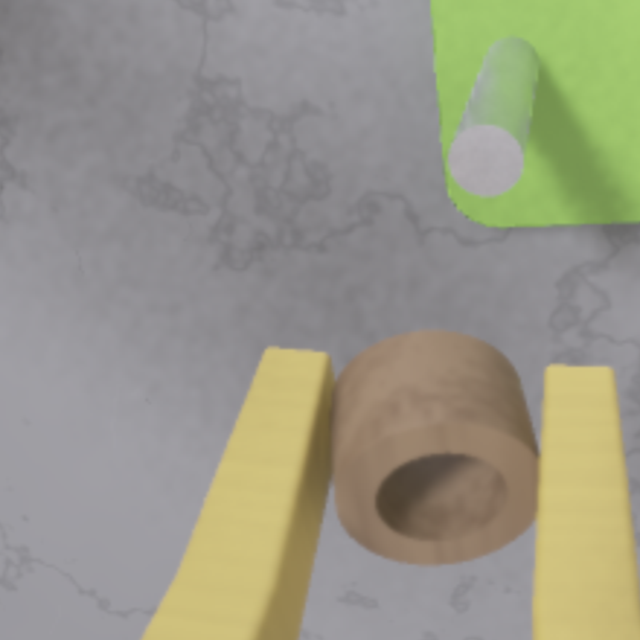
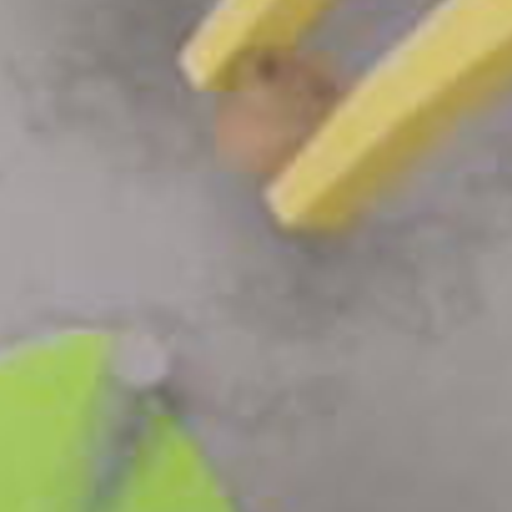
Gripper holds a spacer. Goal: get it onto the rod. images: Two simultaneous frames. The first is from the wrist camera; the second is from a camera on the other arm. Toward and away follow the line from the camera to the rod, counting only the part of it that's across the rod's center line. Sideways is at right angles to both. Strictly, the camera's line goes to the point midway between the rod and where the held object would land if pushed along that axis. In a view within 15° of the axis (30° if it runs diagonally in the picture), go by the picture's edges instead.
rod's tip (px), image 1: (485, 160)
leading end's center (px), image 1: (426, 402)
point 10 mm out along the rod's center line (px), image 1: (479, 186)
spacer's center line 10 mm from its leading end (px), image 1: (438, 481)
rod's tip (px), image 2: (136, 358)
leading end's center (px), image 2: (267, 150)
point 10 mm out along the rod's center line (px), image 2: (152, 321)
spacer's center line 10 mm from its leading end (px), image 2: (291, 90)
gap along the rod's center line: 50.8 mm
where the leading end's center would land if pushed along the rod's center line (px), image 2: (175, 354)
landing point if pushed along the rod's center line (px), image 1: (477, 206)
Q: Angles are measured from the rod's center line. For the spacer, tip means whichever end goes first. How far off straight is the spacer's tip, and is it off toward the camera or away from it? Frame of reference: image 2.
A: 17.1°, toward the camera
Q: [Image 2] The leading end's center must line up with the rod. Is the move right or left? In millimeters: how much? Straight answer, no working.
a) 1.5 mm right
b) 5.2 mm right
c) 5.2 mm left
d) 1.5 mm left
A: c
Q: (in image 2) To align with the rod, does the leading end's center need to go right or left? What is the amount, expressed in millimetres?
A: left, 5.2 mm
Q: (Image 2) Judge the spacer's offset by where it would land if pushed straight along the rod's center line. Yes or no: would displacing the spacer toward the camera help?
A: Yes
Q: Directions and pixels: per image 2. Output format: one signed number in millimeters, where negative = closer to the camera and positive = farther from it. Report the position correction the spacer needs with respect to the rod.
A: -3.9
